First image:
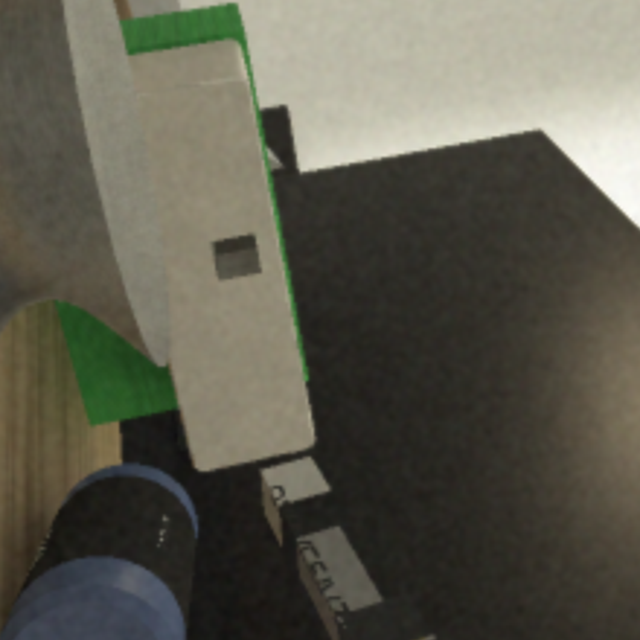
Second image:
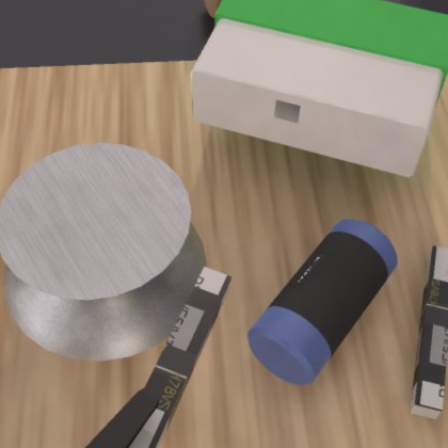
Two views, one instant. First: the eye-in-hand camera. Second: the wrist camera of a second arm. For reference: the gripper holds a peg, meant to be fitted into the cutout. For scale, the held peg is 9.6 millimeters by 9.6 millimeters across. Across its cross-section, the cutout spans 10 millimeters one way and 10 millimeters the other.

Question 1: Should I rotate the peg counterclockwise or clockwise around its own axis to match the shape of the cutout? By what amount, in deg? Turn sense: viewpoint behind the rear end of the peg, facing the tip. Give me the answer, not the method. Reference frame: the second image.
5° counterclockwise
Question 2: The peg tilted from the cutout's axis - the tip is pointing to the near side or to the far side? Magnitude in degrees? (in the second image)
12° to the far side
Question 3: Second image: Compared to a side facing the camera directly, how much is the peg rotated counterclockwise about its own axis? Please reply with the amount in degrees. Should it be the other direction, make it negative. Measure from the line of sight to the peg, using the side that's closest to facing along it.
+7
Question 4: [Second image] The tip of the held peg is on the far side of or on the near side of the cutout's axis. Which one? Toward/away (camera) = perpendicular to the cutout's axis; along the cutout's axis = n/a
Near side
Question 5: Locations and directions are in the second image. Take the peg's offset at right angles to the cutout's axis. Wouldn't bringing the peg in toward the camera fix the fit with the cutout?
No
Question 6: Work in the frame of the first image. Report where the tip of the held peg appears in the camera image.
(293, 488)
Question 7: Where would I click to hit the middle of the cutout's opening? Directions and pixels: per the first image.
(236, 257)
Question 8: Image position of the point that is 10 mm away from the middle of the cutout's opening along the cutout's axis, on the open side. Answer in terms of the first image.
(238, 276)
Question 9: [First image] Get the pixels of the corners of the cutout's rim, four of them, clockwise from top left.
(210, 241), (254, 233), (262, 272), (218, 281)
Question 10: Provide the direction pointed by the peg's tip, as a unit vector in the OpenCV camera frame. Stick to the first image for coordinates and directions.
[-0.41, -0.33, 0.85]
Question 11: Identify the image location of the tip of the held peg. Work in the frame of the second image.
(215, 281)
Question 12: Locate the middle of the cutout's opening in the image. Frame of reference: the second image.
(287, 111)
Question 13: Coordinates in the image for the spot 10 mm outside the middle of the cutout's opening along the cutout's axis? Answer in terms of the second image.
(280, 128)
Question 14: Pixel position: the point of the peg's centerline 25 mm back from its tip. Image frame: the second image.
(189, 337)
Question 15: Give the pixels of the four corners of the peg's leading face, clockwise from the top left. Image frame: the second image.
(204, 266), (231, 276), (226, 295), (200, 285)
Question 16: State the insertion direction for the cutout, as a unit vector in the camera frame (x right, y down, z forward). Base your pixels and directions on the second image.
[0.33, -0.77, 0.55]
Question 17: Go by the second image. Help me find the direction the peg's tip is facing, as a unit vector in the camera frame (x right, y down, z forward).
[0.31, -0.63, 0.71]
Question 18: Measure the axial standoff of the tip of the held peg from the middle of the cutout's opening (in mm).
87.0
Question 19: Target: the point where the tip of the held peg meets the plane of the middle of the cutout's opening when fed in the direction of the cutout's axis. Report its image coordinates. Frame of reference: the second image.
(288, 104)
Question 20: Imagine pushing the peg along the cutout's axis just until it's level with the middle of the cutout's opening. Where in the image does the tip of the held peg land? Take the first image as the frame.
(254, 254)
